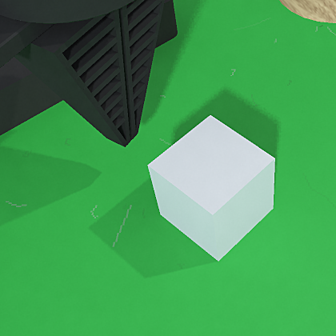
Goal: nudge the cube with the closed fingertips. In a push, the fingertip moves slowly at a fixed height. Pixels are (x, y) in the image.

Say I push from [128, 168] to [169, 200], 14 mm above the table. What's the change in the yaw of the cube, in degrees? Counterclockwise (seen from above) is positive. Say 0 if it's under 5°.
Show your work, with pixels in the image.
In the image, it goes mostly right.
The center of mass is at [214, 188].
The push's line passes below the center of mass.
Pushing right, below the center of mass, turns it counterclockwise.
Answer: 20
